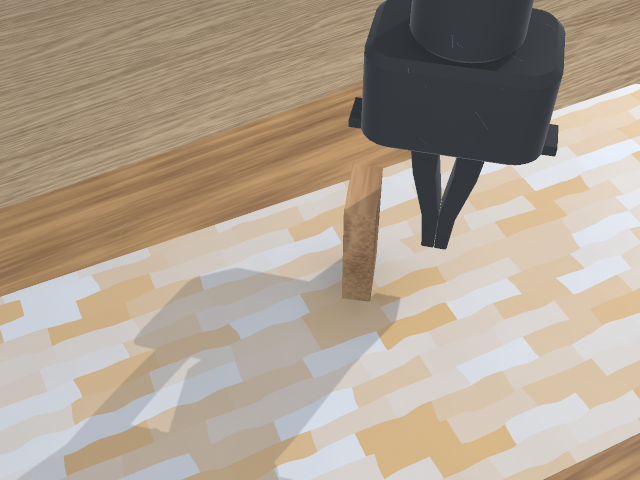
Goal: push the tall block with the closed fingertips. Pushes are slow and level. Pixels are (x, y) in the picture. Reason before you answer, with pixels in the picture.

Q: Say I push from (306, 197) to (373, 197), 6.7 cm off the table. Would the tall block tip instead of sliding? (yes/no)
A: Center of mass: (361, 235)
The push is 6.7 cm up, and the edge of the base is 0.9 cm past the center of mass.
Tipping takes table friction over about 0.1, and most tables have more.
Answer: yes
